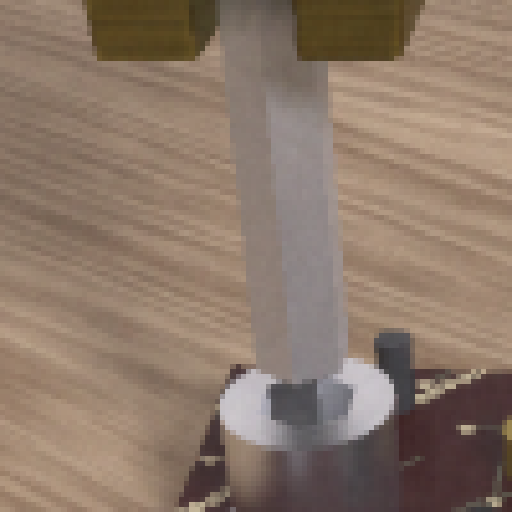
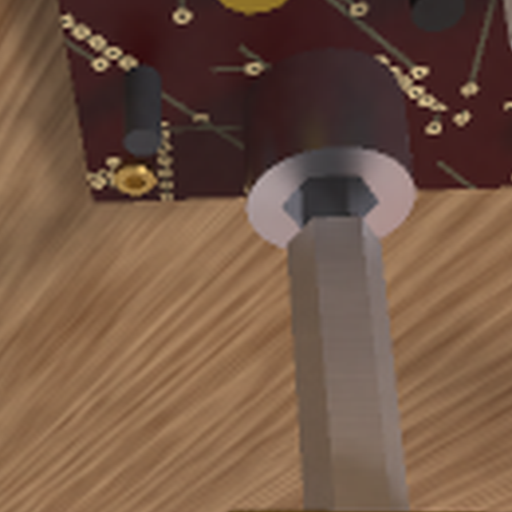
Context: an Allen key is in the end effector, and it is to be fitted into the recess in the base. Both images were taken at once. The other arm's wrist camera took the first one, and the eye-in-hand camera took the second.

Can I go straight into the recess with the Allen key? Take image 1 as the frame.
Yes. It's lined up and straight, so slide it straight in.
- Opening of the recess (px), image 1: (307, 400)
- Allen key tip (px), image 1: (303, 363)
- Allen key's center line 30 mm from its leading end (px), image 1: (277, 84)
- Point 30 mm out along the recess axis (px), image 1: (280, 128)
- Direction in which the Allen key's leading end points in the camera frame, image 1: [0.08, 0.85, 0.52]
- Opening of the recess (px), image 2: (330, 204)
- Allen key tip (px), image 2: (333, 238)
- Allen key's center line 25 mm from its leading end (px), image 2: (351, 454)
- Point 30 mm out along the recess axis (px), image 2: (352, 460)
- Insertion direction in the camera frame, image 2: [-0.02, -0.92, 0.39]
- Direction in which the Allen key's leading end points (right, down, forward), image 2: [-0.02, -0.92, 0.40]
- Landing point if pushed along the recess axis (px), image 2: (330, 204)
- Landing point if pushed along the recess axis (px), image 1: (307, 400)
